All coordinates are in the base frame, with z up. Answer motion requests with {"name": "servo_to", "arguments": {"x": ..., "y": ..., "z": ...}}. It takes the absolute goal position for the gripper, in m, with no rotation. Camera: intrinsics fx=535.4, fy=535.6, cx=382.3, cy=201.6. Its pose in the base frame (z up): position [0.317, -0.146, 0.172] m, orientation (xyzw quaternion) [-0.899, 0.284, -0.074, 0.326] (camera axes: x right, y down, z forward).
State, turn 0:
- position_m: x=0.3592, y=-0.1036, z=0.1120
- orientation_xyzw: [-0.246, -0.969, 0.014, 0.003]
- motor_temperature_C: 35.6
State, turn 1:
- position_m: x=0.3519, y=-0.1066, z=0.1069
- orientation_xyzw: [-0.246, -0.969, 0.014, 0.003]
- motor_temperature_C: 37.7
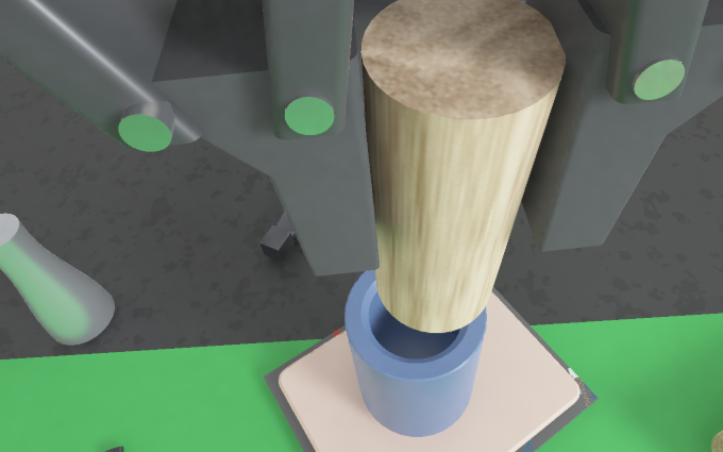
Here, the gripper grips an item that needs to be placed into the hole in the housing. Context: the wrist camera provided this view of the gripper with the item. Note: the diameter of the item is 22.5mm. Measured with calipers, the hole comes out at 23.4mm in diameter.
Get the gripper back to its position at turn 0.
{"name": "servo_to", "arguments": {"x": 0.3592, "y": -0.1036, "z": 0.1120}}
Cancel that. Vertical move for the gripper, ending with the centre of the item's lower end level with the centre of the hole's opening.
{"name": "servo_to", "arguments": {"x": 0.3519, "y": -0.1066, "z": 0.0778}}
